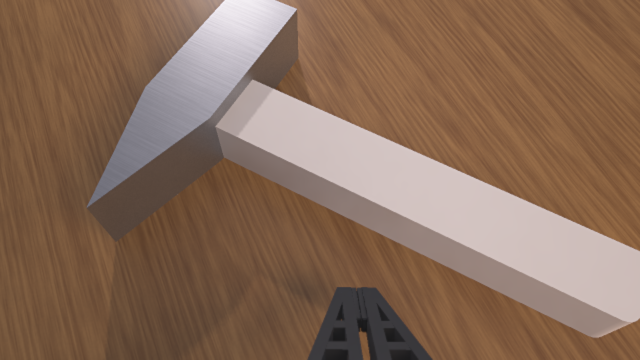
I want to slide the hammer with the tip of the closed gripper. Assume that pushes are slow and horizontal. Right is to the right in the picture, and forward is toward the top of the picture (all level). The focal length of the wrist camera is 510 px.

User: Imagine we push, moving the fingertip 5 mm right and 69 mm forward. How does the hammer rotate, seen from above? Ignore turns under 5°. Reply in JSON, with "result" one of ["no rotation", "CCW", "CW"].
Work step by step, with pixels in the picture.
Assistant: The push goes from [356, 293] to [363, 112].
In the picture, it goes mostly up.
The center of mass is at [227, 101]. Projected to the push's height, it's at [225, 93].
The push's line passes right of the center of mass.
Pushing up, right of the center of mass, turns it counterclockwise.
Answer: {"result": "CCW"}

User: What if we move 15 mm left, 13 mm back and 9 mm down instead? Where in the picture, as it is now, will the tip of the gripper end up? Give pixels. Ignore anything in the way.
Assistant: [306, 343]

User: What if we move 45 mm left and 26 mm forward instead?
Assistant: [218, 215]

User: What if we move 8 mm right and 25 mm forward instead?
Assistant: [377, 219]

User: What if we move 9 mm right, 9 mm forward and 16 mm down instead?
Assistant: [376, 281]

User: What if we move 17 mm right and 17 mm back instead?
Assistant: [415, 349]
